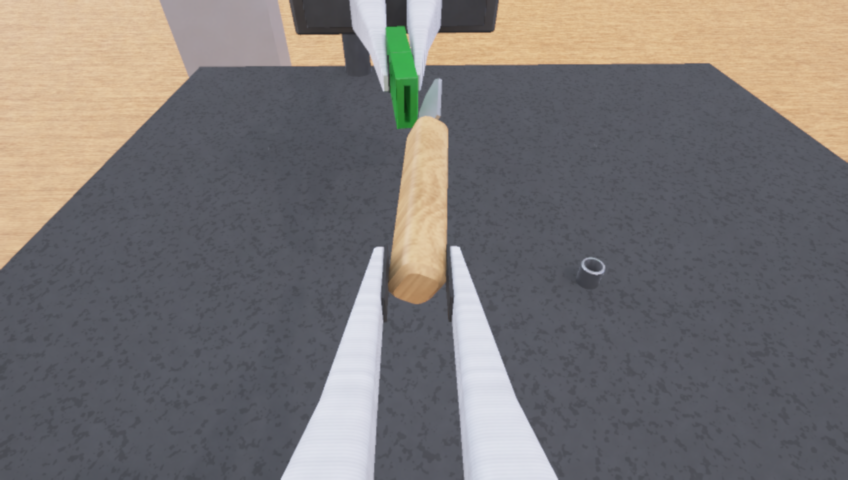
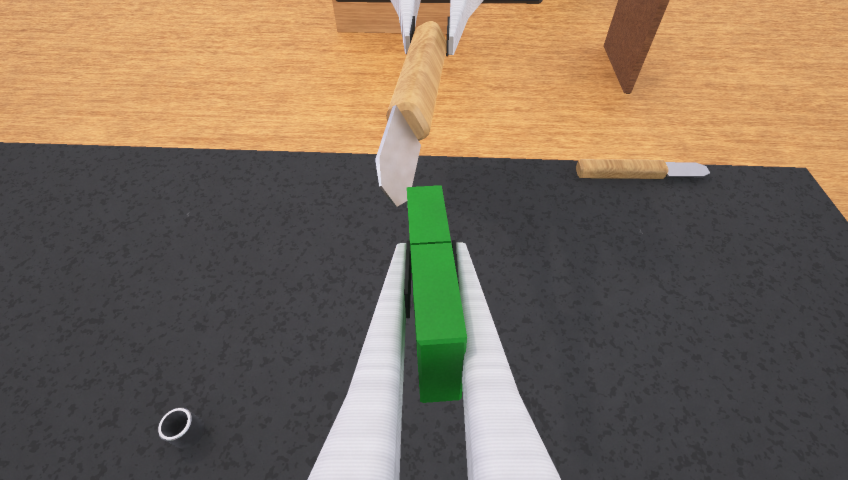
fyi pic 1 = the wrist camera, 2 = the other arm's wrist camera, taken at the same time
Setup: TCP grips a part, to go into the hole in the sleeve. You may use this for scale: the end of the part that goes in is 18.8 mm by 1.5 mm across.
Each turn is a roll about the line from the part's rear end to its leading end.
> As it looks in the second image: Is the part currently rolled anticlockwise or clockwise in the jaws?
Anticlockwise
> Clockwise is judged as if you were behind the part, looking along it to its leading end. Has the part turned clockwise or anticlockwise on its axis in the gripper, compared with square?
Clockwise
